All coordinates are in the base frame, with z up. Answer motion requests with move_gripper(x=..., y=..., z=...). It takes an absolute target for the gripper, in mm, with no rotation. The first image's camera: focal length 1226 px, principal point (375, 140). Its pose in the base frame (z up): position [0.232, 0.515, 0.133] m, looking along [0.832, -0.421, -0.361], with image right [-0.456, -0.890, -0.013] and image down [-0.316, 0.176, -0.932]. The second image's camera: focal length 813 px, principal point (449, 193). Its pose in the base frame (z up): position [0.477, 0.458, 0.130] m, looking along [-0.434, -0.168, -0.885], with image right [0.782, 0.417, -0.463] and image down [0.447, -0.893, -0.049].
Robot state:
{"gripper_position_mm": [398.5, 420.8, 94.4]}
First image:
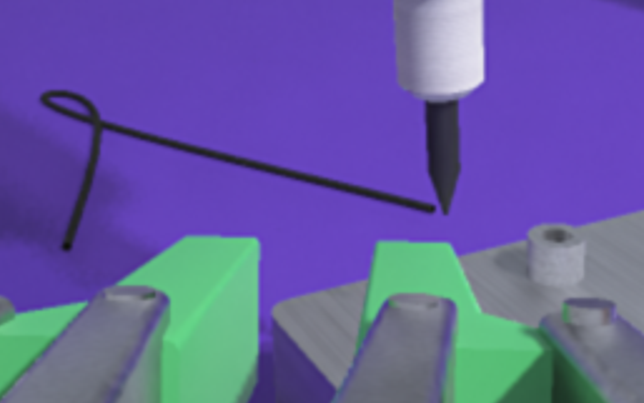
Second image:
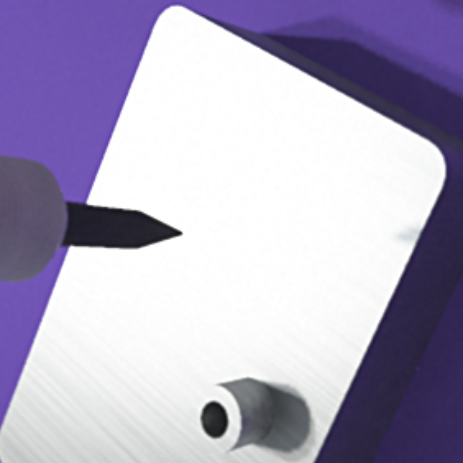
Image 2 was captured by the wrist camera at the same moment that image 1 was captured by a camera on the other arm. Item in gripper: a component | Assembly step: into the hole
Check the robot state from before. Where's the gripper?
[398.5, 420.8, 94.4]
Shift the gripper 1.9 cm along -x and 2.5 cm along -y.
move_gripper(x=379.5, y=395.8, z=94.4)
